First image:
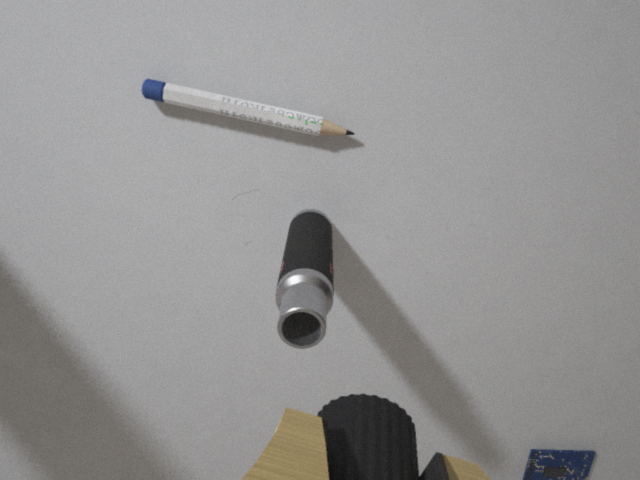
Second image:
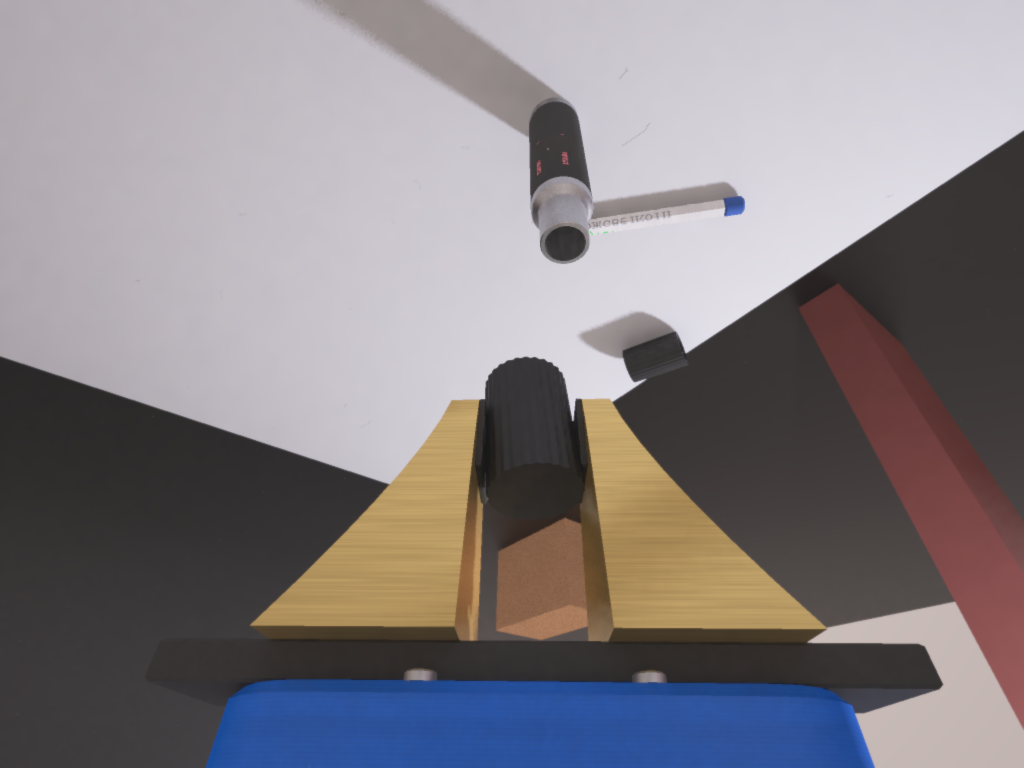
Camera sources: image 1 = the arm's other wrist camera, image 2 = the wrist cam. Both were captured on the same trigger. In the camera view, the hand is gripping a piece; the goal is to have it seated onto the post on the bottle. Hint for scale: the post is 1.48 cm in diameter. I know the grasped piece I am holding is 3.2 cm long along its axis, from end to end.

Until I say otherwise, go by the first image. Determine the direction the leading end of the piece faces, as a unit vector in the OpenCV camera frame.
[0.12, -0.47, 0.87]
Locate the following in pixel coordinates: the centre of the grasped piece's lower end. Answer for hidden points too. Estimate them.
[364, 429]
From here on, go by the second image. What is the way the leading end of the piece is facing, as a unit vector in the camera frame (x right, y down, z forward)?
[-0.05, -0.67, 0.74]
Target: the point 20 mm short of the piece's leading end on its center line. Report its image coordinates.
[531, 449]
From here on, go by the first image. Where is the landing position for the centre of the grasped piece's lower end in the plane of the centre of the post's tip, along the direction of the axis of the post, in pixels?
[352, 311]
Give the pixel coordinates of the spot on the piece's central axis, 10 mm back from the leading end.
[362, 475]
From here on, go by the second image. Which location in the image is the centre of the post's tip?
[565, 244]
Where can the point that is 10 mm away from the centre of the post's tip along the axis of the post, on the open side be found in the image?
[567, 265]
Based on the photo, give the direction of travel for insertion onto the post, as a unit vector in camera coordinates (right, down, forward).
[0.01, -0.76, 0.65]
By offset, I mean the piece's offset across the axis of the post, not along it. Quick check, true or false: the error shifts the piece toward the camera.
False
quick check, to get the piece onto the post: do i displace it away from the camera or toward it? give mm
toward the camera, 10.7 mm
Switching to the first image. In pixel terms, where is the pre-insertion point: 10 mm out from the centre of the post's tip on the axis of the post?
[299, 349]
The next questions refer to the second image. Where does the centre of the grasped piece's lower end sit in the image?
[525, 387]
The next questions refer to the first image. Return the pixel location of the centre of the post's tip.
[301, 329]
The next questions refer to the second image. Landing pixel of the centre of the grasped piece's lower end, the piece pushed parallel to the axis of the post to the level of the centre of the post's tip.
[524, 275]
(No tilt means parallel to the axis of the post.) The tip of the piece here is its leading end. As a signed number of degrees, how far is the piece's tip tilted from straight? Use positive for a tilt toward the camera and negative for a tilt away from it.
-6.9°
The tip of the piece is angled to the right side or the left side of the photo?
It is angled to the left side.
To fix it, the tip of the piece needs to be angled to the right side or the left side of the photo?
It needs to be angled to the right side.
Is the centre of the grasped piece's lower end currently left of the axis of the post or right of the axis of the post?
Left
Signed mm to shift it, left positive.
-12.6 mm
